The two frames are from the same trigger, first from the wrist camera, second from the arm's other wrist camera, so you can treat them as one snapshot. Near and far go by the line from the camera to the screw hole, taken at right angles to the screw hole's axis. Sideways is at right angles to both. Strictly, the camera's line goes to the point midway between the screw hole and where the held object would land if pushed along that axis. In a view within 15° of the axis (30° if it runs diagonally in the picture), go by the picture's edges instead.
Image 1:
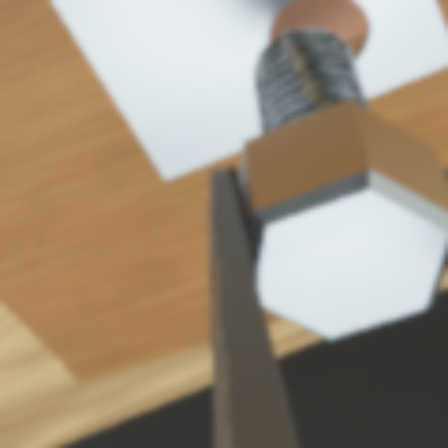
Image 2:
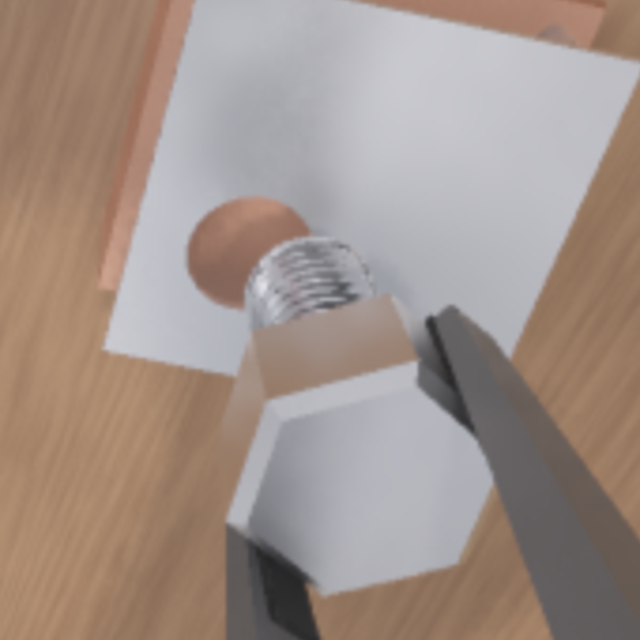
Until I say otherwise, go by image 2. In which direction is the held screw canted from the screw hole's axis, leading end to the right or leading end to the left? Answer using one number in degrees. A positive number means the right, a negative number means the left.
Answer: -2

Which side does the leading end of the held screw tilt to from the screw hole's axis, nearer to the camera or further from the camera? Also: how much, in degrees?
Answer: Further, 1°

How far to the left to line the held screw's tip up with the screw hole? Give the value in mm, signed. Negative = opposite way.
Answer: 7.8

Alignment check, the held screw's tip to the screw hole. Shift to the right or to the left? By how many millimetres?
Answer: Left, 7.8 mm
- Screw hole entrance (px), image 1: (318, 36)
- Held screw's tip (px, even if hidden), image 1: (302, 69)
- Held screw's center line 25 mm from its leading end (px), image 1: (321, 149)
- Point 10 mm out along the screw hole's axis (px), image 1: (328, 63)
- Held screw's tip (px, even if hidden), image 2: (307, 291)
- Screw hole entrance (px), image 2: (249, 254)
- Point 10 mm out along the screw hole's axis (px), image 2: (254, 283)
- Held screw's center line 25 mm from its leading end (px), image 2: (333, 372)
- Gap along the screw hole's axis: 17.8 mm
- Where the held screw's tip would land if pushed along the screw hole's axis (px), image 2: (295, 240)
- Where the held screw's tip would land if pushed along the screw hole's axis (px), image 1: (288, 20)
